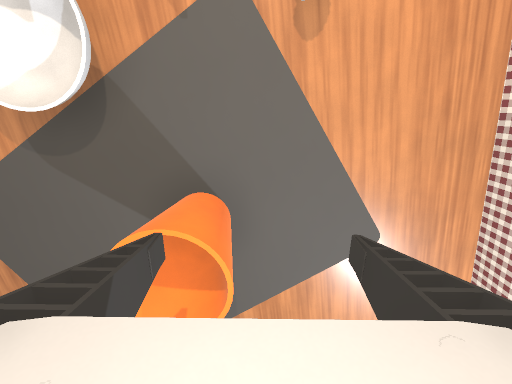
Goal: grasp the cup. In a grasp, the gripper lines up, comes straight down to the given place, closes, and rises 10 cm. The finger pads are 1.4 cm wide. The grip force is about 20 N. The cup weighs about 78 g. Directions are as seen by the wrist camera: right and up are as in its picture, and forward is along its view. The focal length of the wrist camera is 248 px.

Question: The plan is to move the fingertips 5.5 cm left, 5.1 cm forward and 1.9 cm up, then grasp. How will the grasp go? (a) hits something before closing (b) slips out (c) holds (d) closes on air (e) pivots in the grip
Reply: b

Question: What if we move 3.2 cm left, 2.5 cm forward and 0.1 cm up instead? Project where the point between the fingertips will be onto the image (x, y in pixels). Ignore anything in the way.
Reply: (200, 235)

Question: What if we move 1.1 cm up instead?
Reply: (256, 224)

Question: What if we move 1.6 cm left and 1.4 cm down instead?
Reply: (223, 276)

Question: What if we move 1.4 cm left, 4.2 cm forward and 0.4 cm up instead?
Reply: (234, 226)

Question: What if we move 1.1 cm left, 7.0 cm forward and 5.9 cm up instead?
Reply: (241, 148)

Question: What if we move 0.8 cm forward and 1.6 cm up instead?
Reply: (256, 212)

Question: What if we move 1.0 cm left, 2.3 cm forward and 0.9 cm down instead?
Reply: (239, 253)

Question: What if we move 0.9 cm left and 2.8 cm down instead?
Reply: (237, 306)
